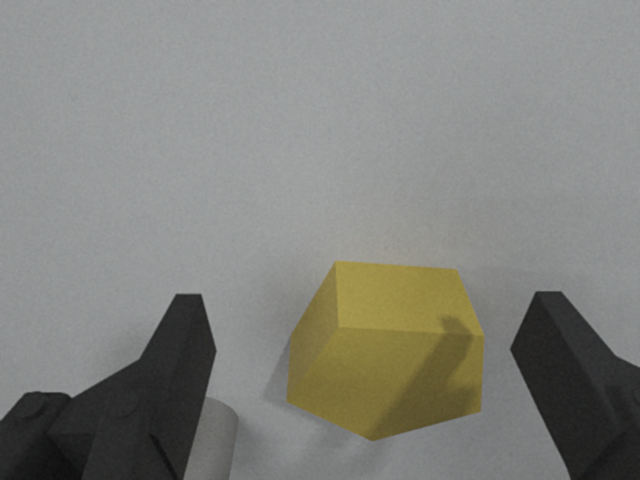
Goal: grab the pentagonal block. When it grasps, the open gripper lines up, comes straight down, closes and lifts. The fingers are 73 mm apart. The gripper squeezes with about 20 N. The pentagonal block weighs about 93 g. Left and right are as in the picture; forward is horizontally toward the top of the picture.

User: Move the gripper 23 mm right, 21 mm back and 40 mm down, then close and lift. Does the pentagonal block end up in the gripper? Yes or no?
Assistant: Yes

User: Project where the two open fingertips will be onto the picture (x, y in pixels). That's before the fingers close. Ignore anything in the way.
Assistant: (311, 276) and (521, 275)

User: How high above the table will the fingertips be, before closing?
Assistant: 6 mm

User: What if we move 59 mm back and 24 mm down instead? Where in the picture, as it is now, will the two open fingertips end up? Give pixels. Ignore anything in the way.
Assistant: (250, 378) and (446, 376)

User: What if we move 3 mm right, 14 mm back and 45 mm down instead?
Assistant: (252, 250) and (464, 248)

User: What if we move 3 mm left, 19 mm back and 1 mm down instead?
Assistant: (211, 367) and (485, 366)

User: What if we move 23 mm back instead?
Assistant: (224, 380) and (495, 379)

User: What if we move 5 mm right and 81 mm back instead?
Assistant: (262, 474) and (466, 473)
